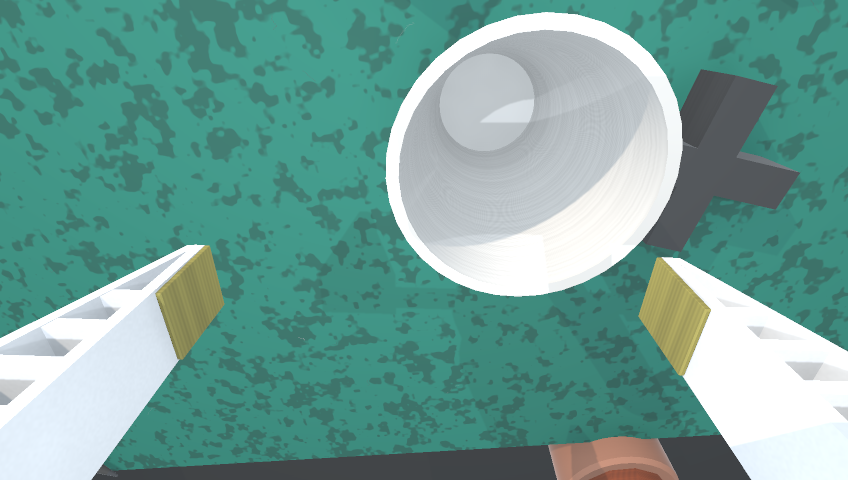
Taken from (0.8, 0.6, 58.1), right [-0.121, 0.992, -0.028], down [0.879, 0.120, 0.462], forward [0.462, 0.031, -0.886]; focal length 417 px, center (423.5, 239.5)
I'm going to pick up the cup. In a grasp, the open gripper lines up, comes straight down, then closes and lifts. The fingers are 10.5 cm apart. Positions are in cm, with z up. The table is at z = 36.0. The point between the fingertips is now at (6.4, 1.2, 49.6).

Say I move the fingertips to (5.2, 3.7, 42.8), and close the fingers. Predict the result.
It's held firmly, and lifts cleanly.
